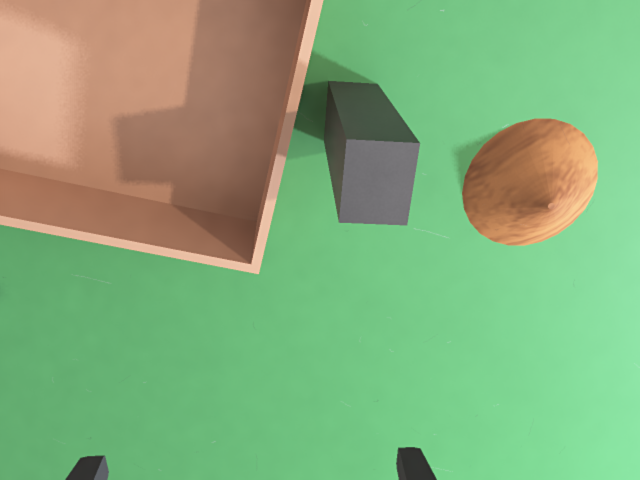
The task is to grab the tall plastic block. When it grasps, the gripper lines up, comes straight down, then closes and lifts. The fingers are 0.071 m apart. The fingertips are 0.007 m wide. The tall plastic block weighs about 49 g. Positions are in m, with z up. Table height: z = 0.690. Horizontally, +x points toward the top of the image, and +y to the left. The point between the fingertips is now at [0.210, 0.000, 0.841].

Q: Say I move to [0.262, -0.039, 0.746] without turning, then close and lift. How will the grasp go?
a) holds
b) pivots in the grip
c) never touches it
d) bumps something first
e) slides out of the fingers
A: a

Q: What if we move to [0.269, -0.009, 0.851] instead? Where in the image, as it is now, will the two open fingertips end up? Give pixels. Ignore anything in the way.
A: [81, 272] and [474, 268]

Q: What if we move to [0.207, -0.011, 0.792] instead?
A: [186, 343] and [401, 339]

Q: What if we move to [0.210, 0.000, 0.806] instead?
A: [142, 367] and [377, 362]

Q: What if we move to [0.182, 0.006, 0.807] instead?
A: [136, 435] and [355, 430]

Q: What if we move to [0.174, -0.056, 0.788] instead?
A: [325, 404] and [515, 400]

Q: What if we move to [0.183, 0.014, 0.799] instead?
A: [116, 416] and [328, 411]
